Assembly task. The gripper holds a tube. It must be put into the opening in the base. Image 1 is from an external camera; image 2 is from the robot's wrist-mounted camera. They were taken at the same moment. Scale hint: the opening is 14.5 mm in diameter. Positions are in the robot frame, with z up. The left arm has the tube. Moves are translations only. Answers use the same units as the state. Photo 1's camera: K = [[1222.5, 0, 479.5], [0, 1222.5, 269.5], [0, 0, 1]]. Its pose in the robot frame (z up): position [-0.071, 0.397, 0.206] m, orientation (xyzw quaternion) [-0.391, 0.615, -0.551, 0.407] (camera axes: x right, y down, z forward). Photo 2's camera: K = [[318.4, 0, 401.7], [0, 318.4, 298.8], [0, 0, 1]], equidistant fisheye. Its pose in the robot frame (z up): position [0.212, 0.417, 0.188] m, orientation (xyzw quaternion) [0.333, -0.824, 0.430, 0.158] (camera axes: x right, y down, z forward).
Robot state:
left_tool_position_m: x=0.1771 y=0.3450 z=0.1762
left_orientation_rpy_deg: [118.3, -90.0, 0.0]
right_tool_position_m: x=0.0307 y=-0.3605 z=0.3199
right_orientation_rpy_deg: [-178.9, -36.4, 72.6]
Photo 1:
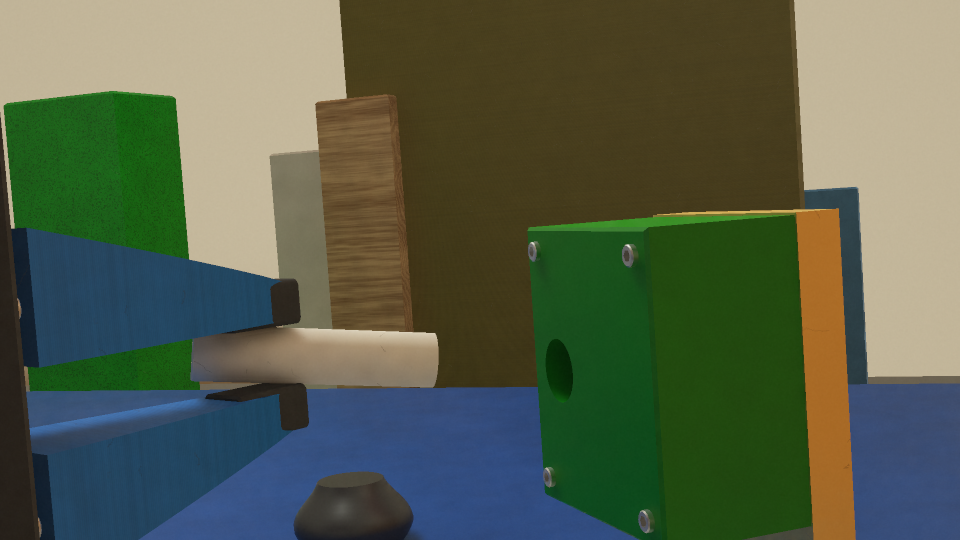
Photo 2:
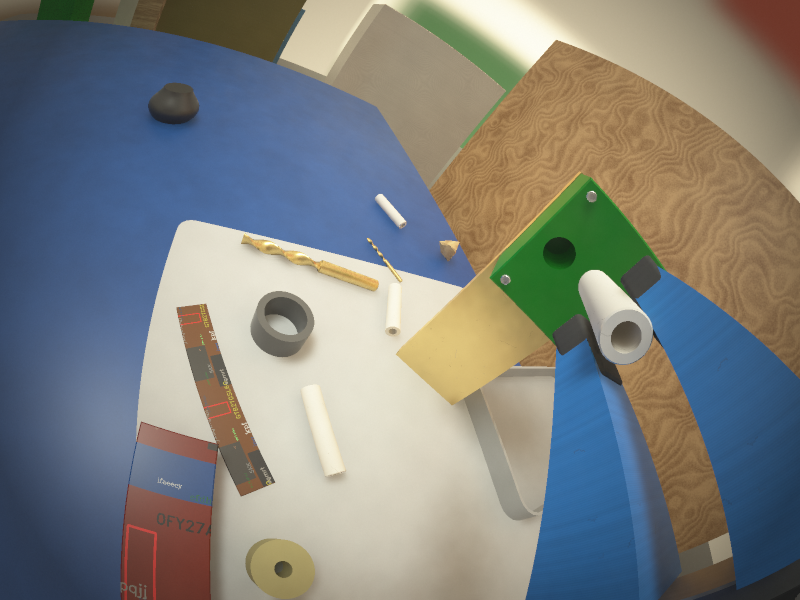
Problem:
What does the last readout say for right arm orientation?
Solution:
[-178.9, -36.4, 72.6]

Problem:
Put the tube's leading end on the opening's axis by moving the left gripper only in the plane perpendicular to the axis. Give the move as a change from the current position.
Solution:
x=0.0088 y=0.0000 z=-0.0070
